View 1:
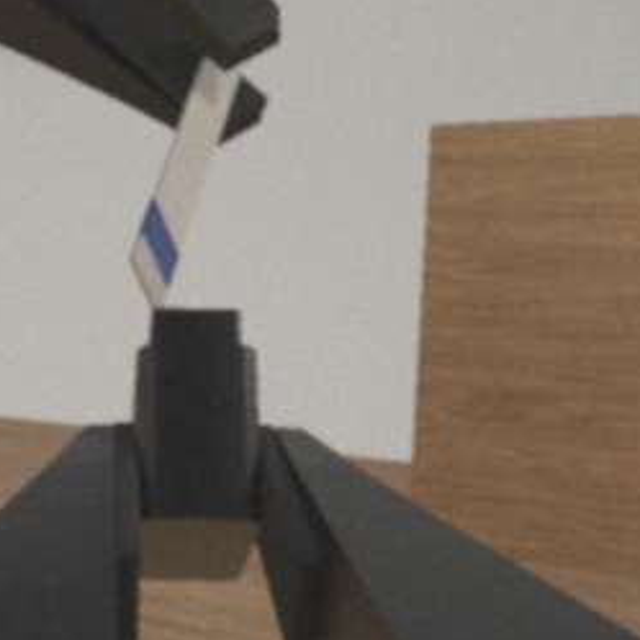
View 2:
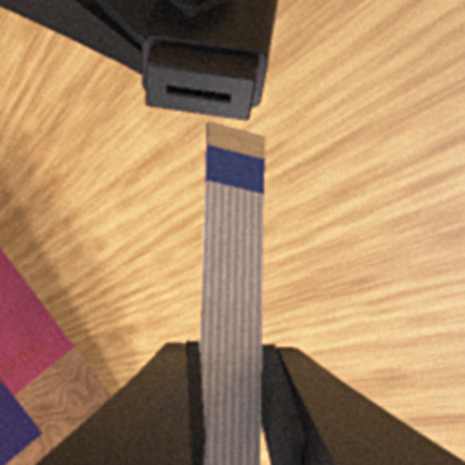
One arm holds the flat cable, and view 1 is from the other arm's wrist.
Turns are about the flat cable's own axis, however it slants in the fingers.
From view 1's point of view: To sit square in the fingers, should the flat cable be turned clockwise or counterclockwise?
clockwise

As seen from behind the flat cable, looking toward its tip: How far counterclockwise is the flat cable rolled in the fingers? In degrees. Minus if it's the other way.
-23

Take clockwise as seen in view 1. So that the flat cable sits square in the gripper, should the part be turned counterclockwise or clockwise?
clockwise

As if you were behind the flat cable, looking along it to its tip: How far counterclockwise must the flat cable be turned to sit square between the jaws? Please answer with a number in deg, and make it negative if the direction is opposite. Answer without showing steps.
23
